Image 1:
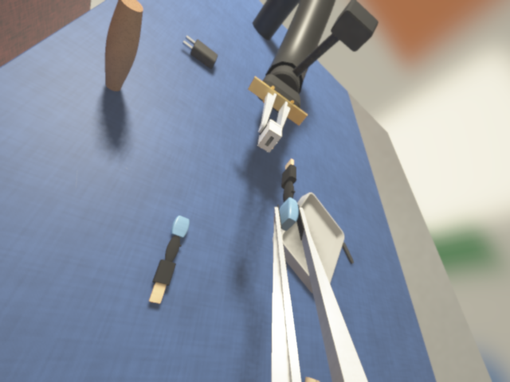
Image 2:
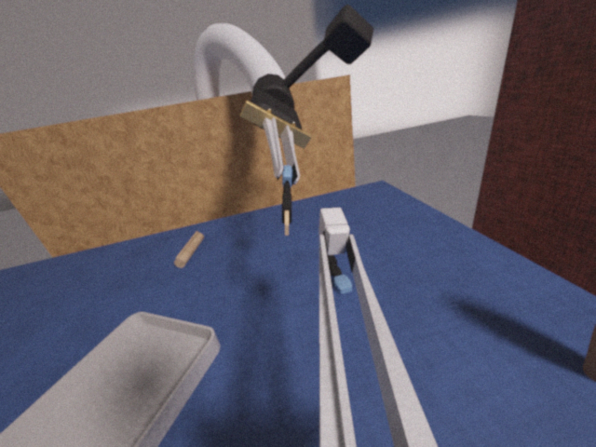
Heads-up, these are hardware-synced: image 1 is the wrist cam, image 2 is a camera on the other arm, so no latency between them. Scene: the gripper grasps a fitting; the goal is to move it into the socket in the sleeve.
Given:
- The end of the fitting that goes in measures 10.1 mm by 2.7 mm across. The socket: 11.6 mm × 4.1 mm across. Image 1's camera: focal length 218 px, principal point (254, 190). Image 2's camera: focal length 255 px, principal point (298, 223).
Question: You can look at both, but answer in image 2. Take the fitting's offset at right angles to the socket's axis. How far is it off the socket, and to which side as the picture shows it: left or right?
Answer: 31 mm to the left
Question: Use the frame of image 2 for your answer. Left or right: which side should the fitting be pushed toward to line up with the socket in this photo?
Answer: right
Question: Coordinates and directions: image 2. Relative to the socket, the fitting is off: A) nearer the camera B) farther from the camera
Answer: B
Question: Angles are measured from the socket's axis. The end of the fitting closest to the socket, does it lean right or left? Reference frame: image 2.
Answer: It leans left.
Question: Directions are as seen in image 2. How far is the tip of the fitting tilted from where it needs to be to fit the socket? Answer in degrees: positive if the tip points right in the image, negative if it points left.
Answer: -5°
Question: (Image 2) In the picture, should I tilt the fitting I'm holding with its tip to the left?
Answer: No
